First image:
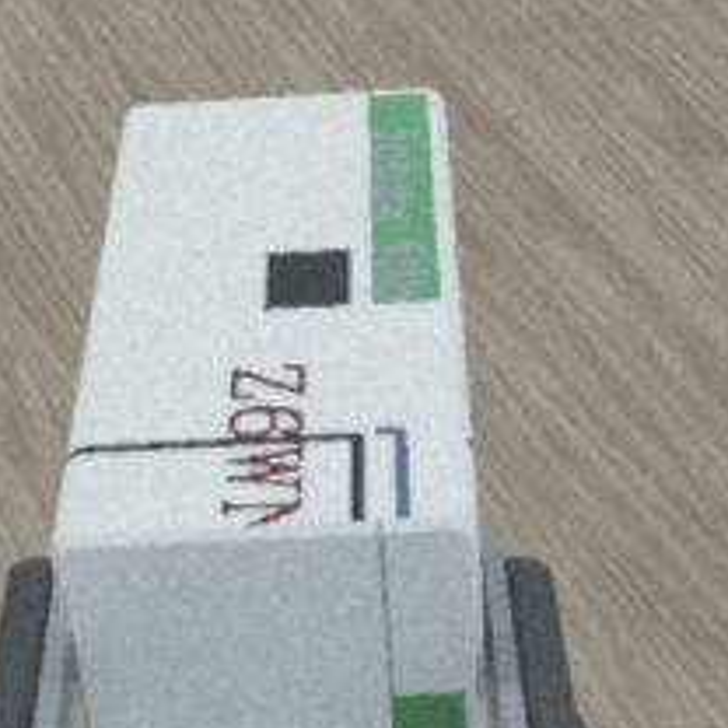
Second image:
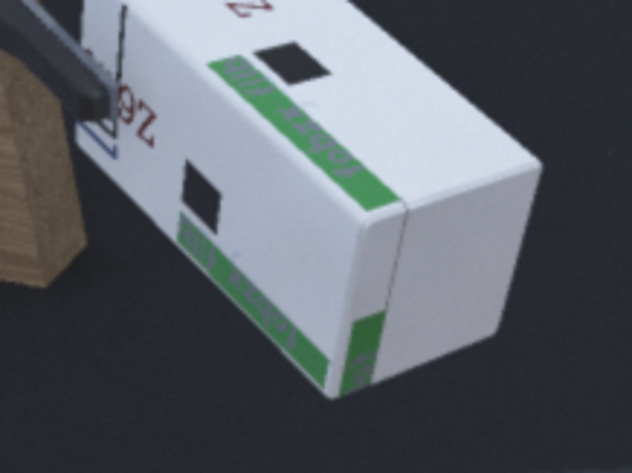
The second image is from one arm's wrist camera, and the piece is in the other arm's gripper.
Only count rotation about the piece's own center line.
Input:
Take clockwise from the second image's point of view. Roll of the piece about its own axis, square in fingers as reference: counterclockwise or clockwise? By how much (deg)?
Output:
4.8 degrees clockwise

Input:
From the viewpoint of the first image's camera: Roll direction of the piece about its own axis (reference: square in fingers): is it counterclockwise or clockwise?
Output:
counterclockwise
